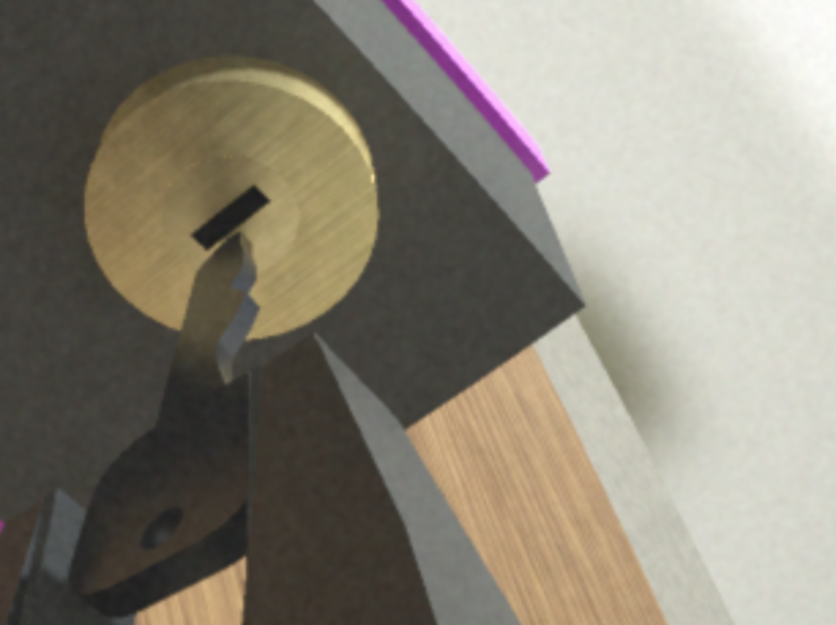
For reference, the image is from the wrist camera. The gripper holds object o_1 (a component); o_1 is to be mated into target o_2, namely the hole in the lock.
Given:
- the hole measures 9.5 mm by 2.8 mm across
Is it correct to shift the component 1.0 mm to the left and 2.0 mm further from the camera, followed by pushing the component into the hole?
Not yet. That move goes the wrong way. Swing the component's back end 3° to the right, pivoting on its tip. Turn it 3° anticlockwise, as seen from its back end. Move the component 1.0 mm to the left and 2.0 mm nearer to the camera. Then guide it straight in.
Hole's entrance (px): (230, 218)
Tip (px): (237, 243)
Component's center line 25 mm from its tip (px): (210, 373)
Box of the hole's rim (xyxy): [189, 183, 271, 251]
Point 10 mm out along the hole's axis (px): (225, 265)
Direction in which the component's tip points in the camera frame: [0.12, -0.37, 0.92]
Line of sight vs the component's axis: 28°
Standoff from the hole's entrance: 1.9 mm
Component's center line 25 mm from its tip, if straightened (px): (225, 382)
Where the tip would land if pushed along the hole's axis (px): (237, 235)
